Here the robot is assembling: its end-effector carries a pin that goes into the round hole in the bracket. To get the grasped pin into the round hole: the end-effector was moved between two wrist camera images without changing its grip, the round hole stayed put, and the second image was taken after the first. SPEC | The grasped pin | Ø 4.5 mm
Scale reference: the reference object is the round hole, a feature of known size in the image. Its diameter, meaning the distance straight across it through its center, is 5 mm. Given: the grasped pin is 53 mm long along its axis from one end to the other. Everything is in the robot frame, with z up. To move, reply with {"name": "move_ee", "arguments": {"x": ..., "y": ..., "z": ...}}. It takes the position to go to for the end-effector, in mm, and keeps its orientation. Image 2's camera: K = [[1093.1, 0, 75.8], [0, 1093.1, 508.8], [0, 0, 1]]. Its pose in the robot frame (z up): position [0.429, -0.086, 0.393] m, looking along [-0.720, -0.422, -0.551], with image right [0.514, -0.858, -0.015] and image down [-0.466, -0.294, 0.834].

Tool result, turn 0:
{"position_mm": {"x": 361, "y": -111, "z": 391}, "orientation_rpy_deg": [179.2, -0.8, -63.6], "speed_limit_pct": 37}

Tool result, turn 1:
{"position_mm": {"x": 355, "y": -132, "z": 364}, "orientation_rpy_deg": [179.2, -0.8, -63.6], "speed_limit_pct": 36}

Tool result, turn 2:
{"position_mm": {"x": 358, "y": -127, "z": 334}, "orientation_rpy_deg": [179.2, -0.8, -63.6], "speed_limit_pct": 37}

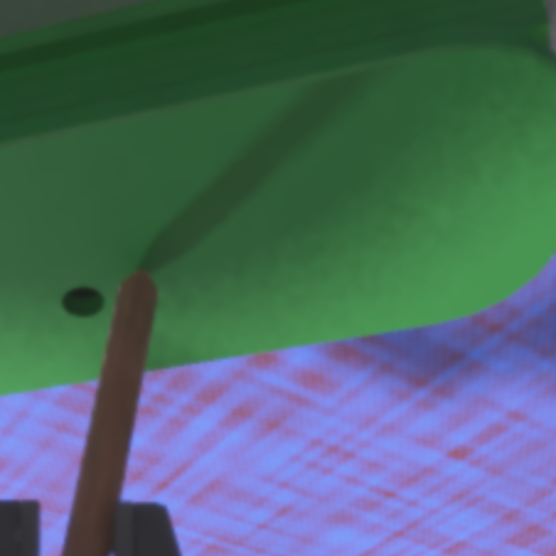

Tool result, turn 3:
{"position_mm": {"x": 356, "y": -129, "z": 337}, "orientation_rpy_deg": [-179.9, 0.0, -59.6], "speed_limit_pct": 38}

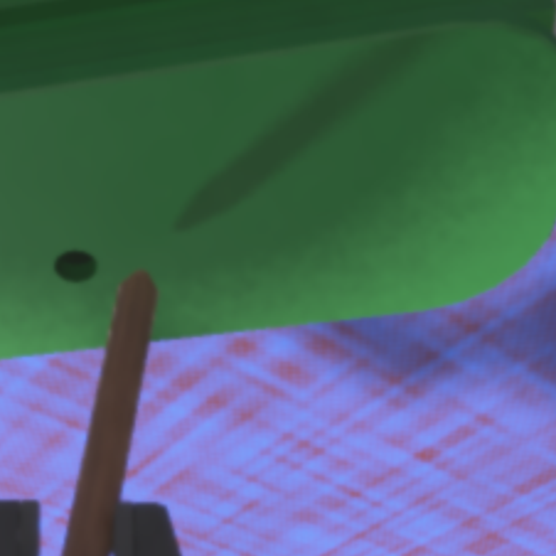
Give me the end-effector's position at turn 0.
{"x": 361, "y": -111, "z": 391}

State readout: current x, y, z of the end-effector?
{"x": 356, "y": -129, "z": 337}
